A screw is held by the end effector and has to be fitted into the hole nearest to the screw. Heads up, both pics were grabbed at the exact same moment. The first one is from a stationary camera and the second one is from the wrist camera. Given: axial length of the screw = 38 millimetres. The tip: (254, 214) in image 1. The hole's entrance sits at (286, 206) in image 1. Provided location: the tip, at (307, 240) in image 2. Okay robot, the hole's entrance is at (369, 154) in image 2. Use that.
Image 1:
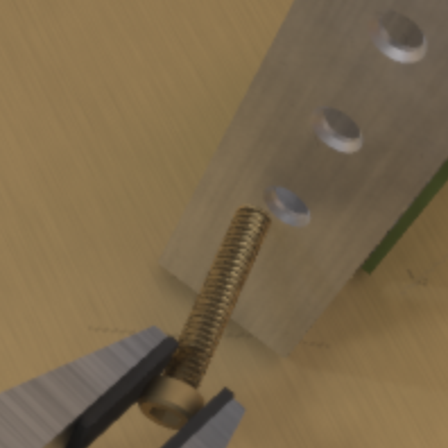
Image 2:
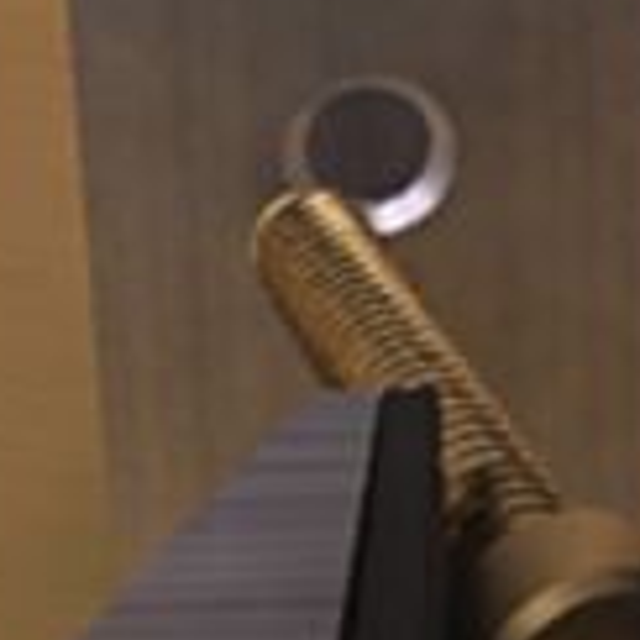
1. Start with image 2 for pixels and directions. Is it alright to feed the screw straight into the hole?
Not yet. Tilt the screw's back end 15 deg left, pivoting on its tip. Shift the screw 3.3 mm right and 3.1 mm closer to the camera. Then guide it straight in.
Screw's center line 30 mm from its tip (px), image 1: (183, 374)
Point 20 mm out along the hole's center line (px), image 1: (211, 294)
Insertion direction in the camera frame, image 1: [0.65, -0.71, 0.28]
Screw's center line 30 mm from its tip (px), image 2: (523, 575)
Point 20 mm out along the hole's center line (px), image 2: (388, 347)
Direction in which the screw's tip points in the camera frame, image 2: [-0.38, -0.28, 0.88]
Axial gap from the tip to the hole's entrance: 2.7 mm
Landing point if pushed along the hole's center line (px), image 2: (307, 217)
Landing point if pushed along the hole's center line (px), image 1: (264, 203)
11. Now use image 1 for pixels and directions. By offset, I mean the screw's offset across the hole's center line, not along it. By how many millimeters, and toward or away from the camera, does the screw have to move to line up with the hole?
3.4 mm toward the camera.
